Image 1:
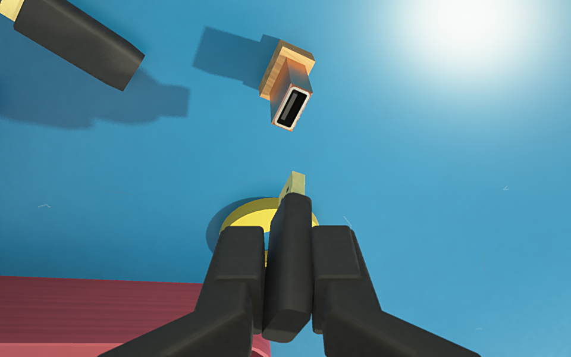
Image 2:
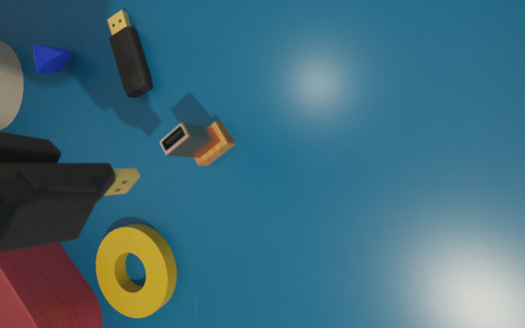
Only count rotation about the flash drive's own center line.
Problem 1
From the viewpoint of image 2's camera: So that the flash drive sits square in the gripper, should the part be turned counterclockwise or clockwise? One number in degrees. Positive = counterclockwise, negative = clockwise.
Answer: 22

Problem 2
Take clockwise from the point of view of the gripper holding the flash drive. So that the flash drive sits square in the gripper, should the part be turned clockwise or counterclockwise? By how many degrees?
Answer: 22° counterclockwise
